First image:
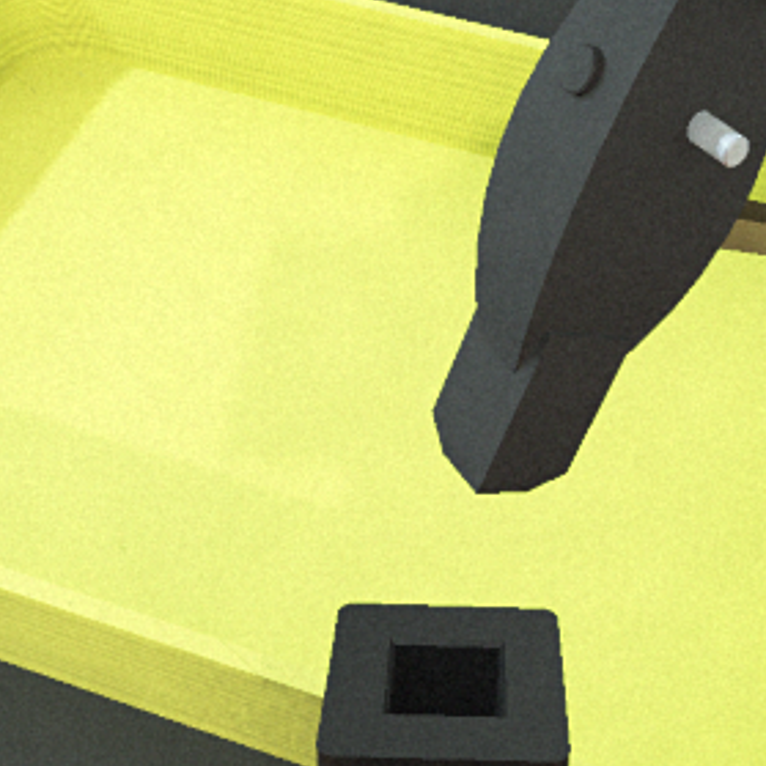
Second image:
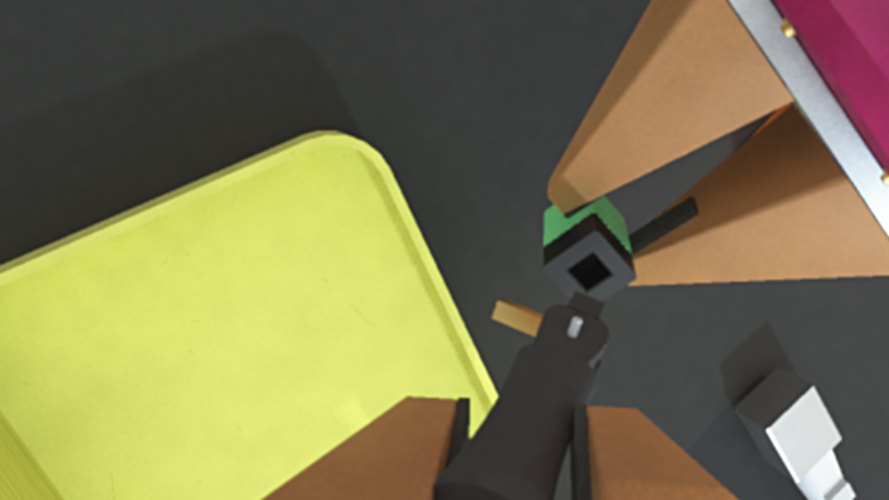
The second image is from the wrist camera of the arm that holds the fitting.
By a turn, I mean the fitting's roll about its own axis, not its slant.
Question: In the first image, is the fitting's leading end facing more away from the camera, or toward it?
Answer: Away
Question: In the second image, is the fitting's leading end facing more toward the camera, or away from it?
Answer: Away
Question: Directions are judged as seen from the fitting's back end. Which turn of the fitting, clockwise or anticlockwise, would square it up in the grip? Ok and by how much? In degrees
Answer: Anticlockwise, 16.0 degrees
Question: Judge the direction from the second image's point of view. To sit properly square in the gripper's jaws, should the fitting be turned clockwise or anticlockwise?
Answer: Anticlockwise
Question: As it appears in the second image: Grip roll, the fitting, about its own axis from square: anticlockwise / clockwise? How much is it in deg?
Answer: Clockwise, 16.0 degrees
